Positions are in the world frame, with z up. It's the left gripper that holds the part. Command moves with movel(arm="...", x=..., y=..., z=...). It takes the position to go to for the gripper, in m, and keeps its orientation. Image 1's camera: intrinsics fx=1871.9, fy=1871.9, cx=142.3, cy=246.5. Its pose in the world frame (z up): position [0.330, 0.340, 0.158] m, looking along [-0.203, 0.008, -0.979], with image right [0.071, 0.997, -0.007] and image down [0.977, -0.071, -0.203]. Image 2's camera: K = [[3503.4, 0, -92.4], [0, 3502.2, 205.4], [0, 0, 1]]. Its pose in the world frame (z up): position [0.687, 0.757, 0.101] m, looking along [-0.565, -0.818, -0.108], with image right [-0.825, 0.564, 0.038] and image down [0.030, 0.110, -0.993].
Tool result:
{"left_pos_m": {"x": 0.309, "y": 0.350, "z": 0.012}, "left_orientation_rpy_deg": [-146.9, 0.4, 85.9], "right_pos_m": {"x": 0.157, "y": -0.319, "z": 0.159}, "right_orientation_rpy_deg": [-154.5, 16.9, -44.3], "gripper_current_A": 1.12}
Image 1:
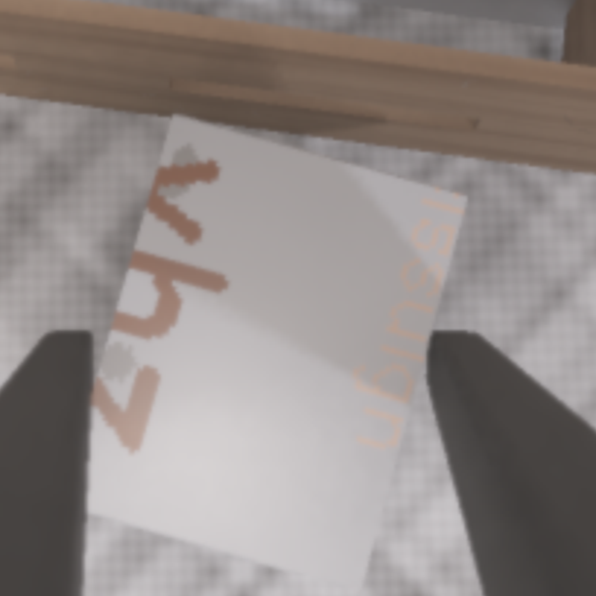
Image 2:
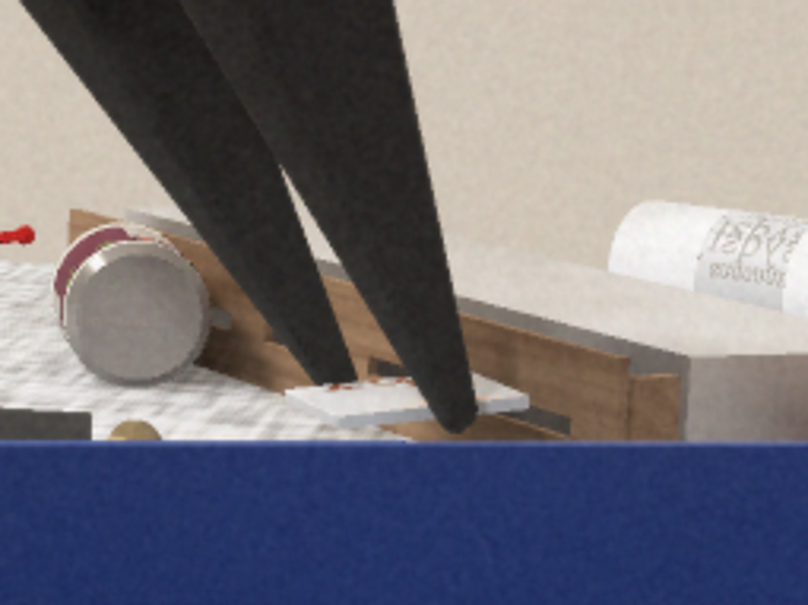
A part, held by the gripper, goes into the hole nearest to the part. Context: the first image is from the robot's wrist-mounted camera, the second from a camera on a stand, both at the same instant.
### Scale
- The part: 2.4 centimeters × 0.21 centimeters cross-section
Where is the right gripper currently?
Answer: {"x": 0.157, "y": -0.319, "z": 0.159}
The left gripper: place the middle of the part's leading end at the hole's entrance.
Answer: movel(arm="left", x=0.304, y=0.351, z=0.008)
